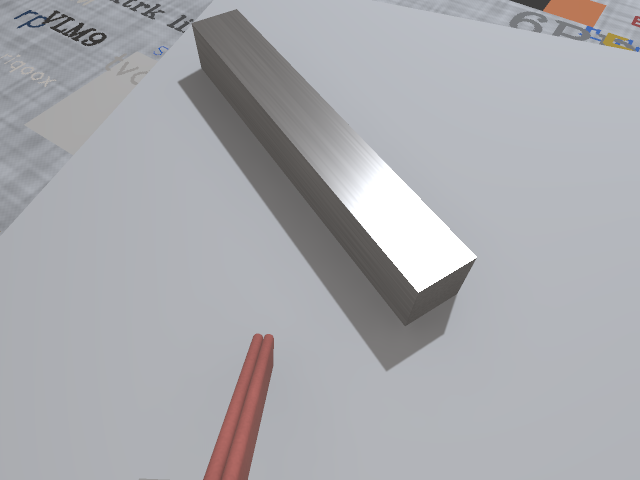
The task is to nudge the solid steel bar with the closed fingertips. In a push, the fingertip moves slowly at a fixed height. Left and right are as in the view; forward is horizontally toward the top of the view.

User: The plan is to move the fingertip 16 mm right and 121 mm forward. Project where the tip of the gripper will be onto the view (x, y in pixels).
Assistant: (312, 114)

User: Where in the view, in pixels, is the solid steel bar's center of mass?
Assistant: (306, 140)

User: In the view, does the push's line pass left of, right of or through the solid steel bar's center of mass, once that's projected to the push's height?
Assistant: Through it

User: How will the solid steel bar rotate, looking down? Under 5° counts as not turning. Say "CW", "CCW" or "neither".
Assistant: neither

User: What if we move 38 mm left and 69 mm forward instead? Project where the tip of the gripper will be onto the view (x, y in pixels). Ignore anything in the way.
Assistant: (186, 194)

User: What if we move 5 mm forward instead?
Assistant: (264, 338)
